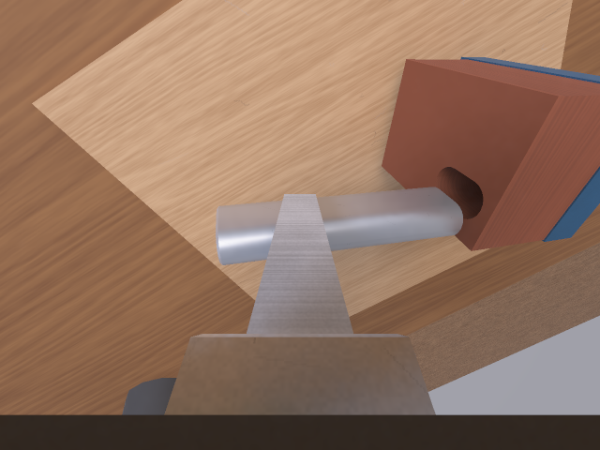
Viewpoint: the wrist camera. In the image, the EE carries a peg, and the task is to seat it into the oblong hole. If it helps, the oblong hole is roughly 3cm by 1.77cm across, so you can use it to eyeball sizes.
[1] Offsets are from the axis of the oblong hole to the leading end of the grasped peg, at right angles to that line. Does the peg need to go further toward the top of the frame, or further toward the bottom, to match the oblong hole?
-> Further toward the top
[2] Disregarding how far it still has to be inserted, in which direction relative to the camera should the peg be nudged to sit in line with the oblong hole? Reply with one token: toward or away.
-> toward
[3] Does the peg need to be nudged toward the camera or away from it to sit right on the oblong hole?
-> Toward it
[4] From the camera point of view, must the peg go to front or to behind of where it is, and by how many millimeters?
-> To front, 9.7 mm
